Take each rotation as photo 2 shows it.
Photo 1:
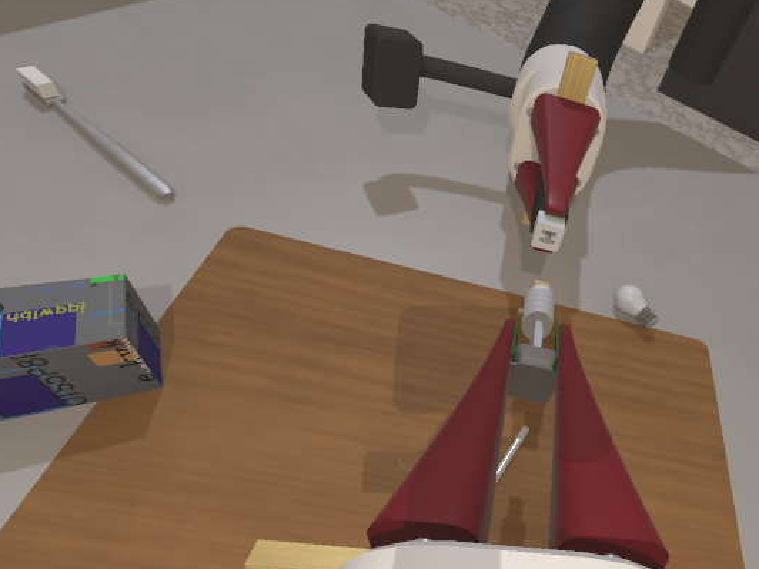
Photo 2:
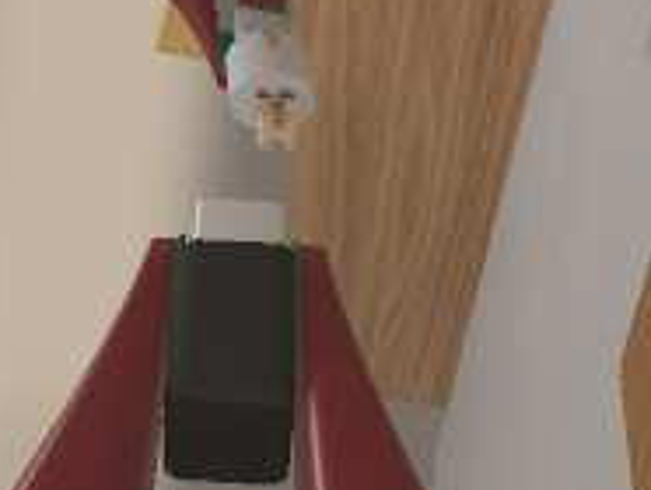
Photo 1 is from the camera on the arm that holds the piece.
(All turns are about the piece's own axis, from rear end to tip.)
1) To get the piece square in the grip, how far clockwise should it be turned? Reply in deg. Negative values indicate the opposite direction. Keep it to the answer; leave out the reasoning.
10.9
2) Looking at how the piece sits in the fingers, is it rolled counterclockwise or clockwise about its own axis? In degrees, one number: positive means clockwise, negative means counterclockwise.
-10.9
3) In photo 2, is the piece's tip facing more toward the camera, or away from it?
Toward
